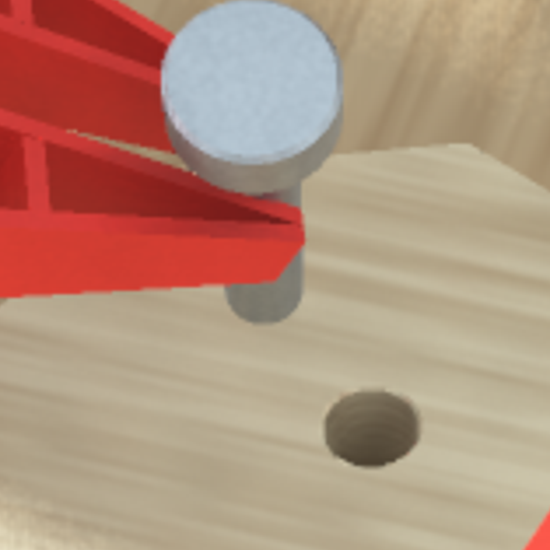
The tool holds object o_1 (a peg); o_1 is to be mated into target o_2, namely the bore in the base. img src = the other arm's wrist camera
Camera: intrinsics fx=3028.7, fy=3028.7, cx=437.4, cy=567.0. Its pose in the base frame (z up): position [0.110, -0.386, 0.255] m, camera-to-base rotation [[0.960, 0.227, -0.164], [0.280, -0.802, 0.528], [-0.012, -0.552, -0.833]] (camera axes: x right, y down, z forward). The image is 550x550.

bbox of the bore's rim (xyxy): [323, 388, 418, 464]
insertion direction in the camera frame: [0.01, 0.55, 0.83]

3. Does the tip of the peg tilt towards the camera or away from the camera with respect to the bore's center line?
away

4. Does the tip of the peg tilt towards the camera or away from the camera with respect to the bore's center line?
away

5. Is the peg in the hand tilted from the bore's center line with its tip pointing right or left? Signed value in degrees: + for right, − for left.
-1

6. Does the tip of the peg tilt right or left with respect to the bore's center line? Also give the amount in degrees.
1 degree left

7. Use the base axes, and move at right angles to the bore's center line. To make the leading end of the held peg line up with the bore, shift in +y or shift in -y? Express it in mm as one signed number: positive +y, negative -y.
4
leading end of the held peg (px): (263, 288)

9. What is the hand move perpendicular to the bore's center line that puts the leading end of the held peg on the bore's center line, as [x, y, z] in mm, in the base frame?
[7.9, 4.3, 0.0]
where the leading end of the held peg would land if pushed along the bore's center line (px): (278, 442)

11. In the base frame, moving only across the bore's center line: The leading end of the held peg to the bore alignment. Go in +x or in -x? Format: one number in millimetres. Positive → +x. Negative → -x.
8
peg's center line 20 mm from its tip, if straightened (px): (249, 137)

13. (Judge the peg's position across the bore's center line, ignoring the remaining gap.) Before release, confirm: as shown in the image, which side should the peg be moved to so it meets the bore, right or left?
Right
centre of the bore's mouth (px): (370, 426)
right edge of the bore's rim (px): (418, 422)

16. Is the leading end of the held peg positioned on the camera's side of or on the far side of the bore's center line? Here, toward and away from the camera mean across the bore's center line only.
camera's side
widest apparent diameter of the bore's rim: 95 px
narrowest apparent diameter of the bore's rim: 77 px
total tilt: 17 degrees
